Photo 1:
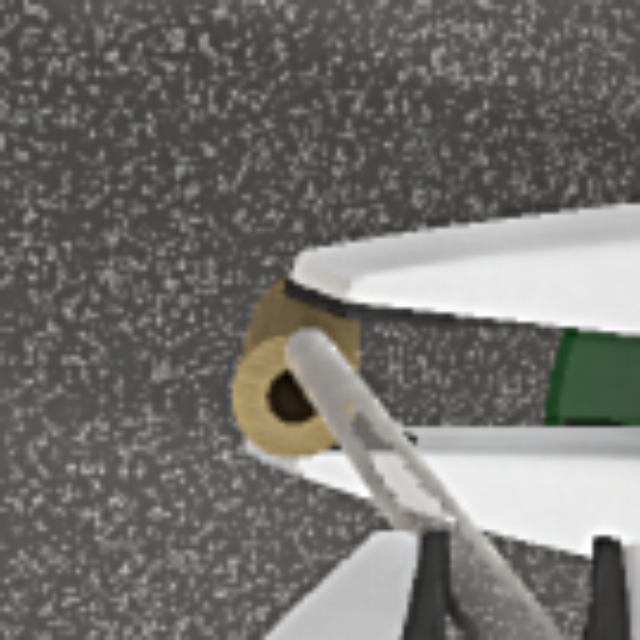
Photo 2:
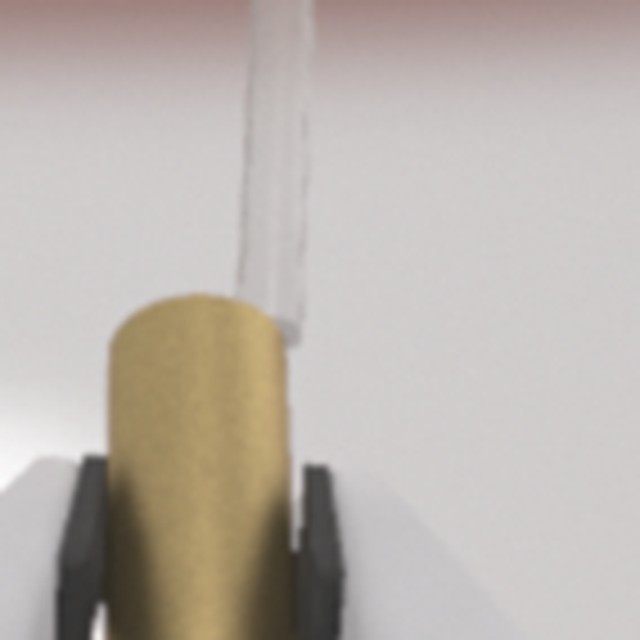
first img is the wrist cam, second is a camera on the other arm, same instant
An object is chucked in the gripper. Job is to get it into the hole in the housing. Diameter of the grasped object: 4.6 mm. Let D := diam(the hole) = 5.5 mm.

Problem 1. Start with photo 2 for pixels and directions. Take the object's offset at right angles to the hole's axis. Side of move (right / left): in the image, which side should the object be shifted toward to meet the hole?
Left
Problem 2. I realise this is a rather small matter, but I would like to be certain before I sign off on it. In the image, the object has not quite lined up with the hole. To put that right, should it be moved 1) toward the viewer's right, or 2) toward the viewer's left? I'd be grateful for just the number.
2
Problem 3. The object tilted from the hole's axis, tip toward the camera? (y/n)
No
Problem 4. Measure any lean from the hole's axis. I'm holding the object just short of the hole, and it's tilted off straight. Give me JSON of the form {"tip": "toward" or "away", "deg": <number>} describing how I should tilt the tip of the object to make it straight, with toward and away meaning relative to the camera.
{"tip": "toward", "deg": 8}
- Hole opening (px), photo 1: [294, 397]
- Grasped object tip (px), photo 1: [308, 352]
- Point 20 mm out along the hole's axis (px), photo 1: [287, 446]
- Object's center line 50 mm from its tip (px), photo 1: [398, 477]
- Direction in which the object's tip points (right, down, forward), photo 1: [-0.09, -0.33, 0.94]
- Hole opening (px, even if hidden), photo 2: [196, 355]
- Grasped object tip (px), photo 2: [268, 335]
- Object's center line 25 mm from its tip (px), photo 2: [280, 53]
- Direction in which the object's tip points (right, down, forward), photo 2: [-0.10, 0.89, -0.45]
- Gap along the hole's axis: 2 mm
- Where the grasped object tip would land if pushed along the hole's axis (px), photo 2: [269, 355]
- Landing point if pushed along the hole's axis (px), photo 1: [309, 349]
